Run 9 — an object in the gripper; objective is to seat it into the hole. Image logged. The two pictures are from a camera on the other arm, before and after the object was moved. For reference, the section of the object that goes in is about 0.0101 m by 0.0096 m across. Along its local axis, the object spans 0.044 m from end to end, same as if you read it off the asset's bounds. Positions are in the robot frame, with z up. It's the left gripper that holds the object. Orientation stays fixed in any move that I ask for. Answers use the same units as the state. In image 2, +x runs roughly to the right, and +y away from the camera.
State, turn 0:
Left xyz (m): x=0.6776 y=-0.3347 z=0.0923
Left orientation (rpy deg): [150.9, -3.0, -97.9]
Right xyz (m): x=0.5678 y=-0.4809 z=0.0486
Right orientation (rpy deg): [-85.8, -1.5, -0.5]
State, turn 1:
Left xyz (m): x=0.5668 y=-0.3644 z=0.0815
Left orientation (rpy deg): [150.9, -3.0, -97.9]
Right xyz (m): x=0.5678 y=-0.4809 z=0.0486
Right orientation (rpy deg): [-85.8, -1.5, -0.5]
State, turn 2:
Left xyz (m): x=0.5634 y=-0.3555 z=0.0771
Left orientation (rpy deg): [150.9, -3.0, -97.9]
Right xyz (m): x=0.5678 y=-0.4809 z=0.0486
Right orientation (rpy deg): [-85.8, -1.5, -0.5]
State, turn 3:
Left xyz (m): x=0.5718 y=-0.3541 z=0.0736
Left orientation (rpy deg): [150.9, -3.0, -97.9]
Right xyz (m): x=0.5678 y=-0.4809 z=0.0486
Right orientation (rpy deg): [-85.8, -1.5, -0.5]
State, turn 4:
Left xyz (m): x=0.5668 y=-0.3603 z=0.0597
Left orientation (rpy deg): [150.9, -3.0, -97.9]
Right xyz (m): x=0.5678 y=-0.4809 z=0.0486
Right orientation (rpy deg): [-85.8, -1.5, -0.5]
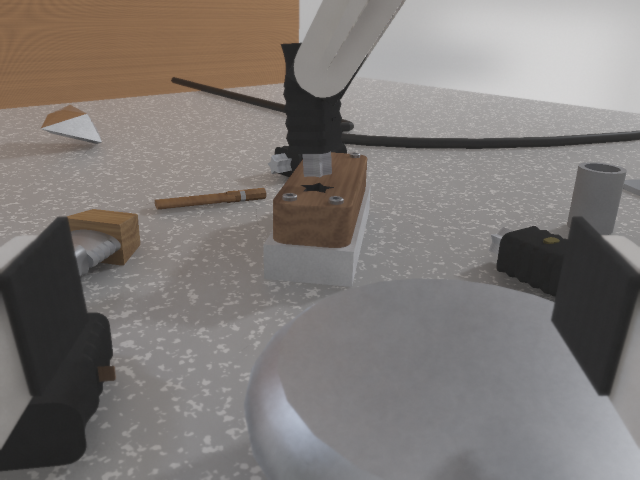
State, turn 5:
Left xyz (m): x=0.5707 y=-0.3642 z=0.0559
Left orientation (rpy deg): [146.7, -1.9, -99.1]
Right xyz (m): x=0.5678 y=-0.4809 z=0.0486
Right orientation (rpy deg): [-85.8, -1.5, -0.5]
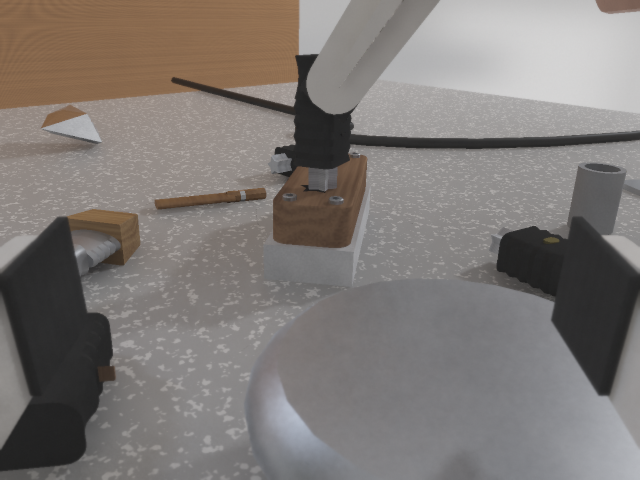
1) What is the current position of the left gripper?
x=0.5707 y=-0.3642 z=0.0559
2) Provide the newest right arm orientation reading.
[-85.8, -1.5, -0.5]
